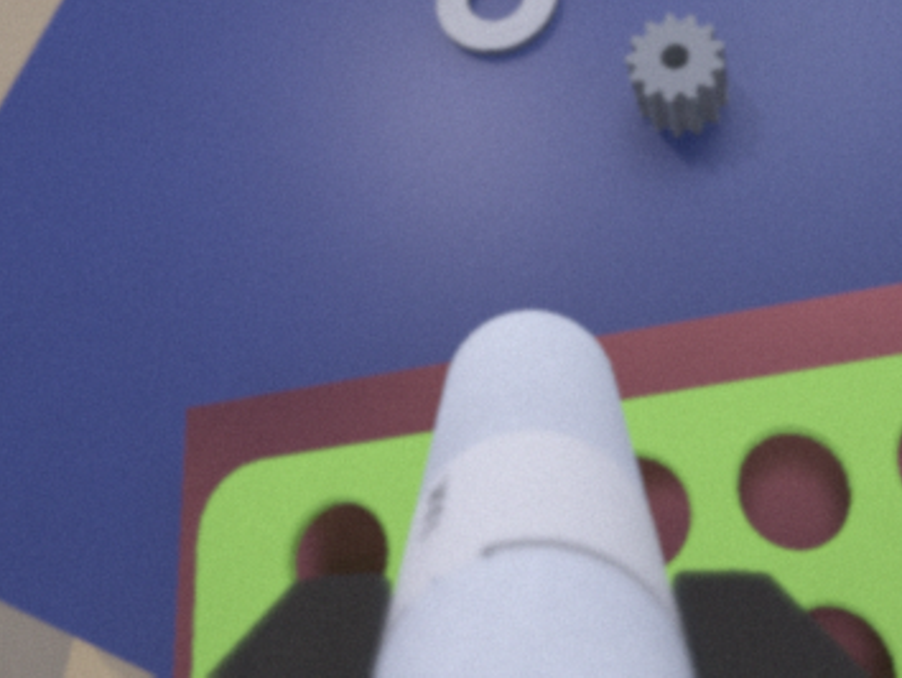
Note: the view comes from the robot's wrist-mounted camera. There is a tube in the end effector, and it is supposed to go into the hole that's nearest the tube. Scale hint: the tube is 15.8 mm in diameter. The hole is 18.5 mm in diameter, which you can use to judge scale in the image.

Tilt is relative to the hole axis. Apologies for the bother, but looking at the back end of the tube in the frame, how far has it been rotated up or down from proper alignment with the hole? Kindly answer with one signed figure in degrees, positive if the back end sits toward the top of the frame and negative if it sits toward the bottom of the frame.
-29°

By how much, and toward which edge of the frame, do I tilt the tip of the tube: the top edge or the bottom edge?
29° toward the bottom edge

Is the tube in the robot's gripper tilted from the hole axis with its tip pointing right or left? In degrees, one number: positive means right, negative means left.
-11

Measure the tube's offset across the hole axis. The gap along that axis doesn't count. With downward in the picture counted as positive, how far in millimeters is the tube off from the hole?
-3.5 mm

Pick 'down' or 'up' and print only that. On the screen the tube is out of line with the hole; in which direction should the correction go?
down

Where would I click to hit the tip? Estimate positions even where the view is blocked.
x=530, y=392

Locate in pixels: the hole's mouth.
x=635, y=512

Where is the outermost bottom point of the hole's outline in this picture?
x=638, y=574

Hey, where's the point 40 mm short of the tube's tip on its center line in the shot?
x=533, y=640

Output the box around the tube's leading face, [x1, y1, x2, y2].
[454, 317, 605, 467]

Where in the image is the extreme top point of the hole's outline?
x=633, y=454

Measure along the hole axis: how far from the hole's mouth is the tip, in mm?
Unclear from nearly end-on: roughly 81 to 101 mm. A look from the side would help.

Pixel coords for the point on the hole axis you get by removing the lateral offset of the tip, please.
x=515, y=432

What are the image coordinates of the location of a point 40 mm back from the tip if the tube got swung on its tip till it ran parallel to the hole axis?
x=387, y=268

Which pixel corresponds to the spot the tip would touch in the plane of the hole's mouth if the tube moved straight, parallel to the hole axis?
x=643, y=489
